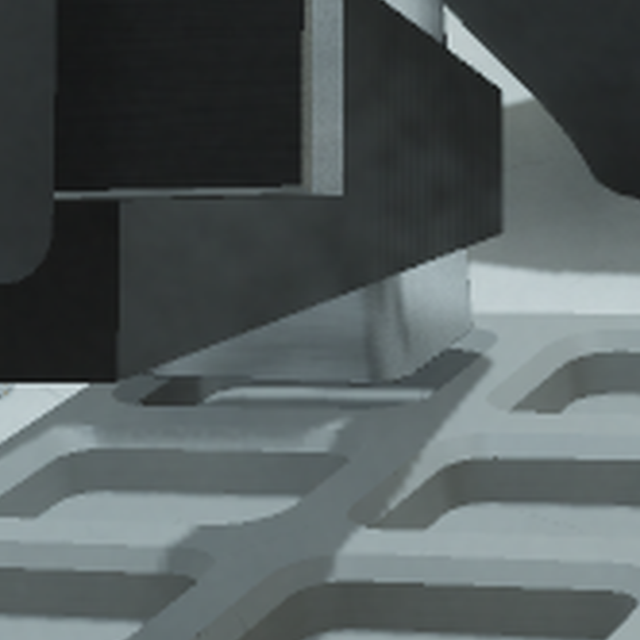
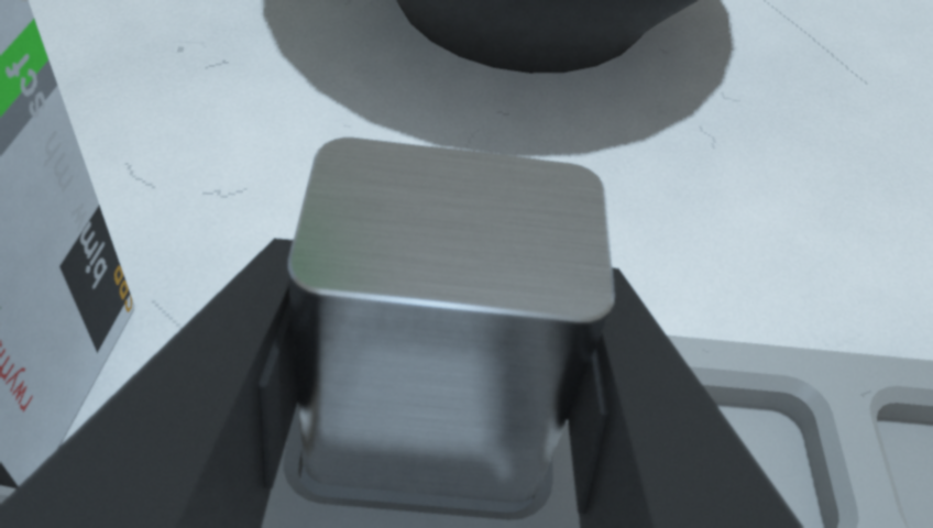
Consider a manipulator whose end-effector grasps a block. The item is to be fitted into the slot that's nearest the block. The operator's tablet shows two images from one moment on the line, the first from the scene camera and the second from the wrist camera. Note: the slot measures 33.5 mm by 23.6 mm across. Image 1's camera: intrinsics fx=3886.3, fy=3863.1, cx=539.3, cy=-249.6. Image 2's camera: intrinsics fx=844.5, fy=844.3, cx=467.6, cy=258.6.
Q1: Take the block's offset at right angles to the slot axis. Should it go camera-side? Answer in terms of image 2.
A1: No.
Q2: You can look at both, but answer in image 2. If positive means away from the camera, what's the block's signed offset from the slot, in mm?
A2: -1 mm
